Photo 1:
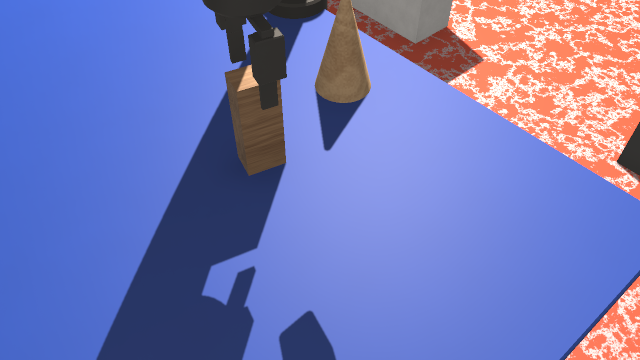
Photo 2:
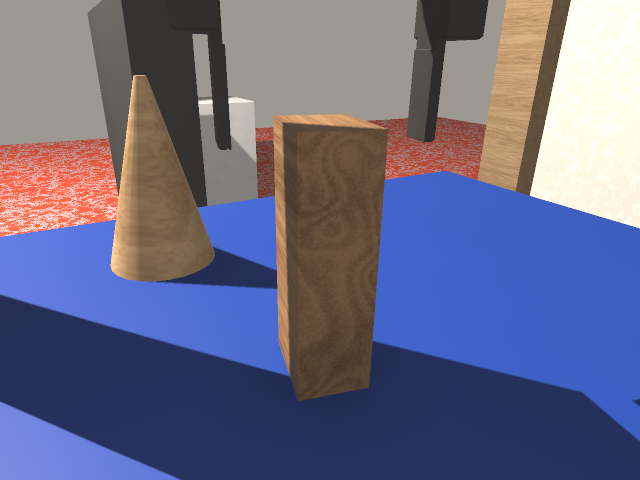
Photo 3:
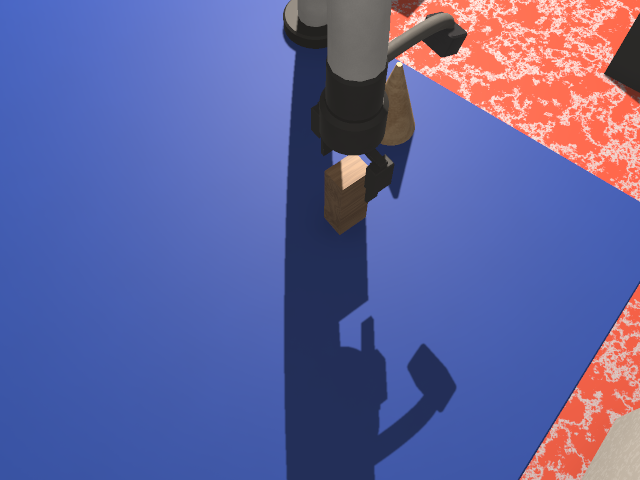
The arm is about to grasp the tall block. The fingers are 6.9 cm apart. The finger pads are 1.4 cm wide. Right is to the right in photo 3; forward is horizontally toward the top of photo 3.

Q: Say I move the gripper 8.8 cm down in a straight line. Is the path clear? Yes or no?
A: No
